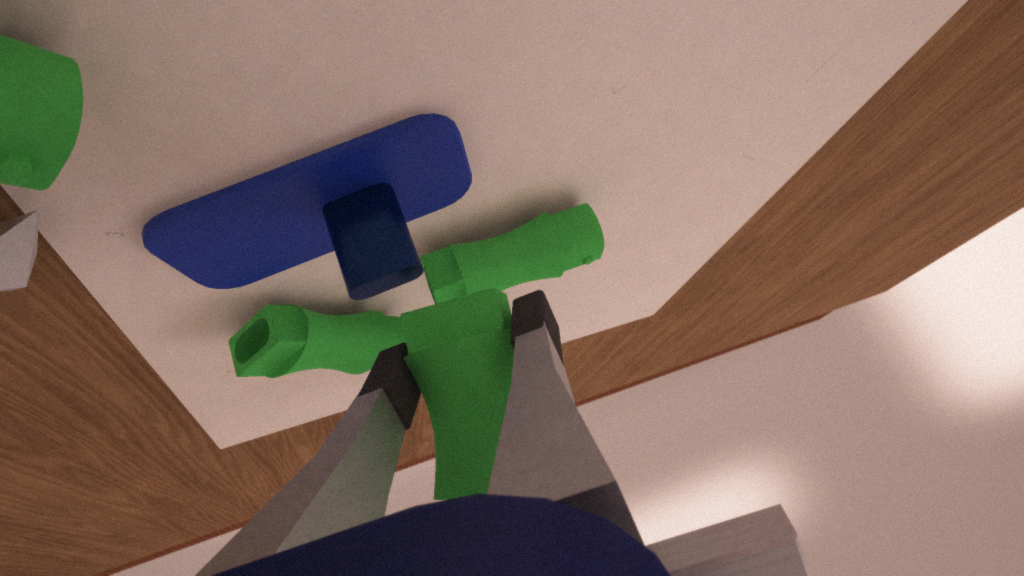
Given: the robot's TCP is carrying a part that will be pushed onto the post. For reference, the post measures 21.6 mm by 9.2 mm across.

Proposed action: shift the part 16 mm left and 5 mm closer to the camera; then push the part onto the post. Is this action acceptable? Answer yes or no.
No. Swing the part's back end 7 degrees right and 12 degrees closer to the camera, pivoting on its leading end. Turn it 12 degrees clockwise, as seen from its back end. Then make that move, and slide it straight on.
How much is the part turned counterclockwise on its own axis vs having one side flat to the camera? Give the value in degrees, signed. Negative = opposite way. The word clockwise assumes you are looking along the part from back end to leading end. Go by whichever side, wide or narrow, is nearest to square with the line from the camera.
+16
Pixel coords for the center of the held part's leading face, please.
(454, 303)
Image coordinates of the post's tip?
(386, 283)
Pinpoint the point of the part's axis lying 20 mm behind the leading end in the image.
(470, 373)
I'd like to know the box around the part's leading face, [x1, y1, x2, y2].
[398, 287, 507, 318]
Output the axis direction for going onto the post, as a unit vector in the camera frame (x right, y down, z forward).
[-0.37, -0.86, 0.36]
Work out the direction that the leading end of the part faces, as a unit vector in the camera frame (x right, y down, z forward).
[-0.24, -0.96, 0.17]
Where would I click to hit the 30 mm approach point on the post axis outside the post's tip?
(421, 382)
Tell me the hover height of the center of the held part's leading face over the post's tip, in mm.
11
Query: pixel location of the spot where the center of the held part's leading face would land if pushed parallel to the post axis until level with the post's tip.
(442, 271)
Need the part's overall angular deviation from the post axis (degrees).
14
